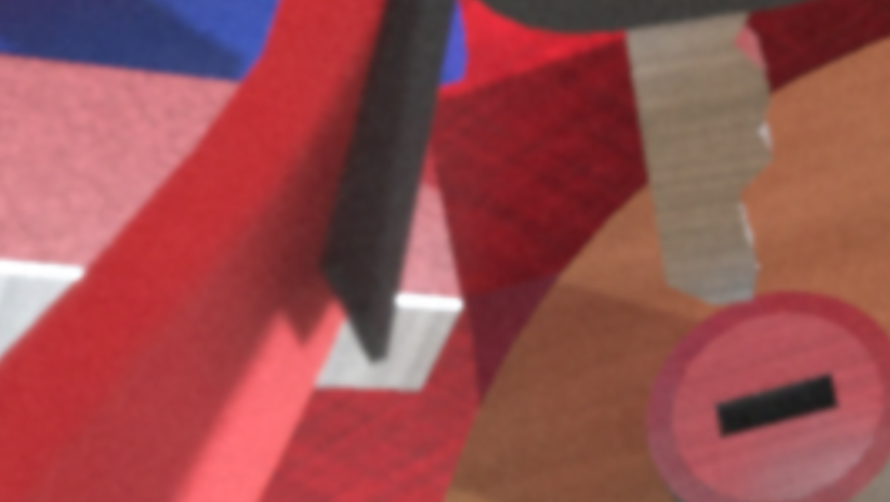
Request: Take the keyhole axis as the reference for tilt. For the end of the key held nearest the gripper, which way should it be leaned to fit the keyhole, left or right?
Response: left
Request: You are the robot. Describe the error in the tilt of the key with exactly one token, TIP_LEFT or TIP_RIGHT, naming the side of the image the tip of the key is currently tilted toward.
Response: TIP_LEFT
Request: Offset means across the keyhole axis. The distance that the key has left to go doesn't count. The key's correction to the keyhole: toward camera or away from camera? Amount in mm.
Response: Toward camera, 1.7 mm.
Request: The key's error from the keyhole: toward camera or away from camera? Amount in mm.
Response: Away from camera, 1.7 mm.
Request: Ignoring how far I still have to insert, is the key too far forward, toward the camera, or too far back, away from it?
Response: It's too far back.
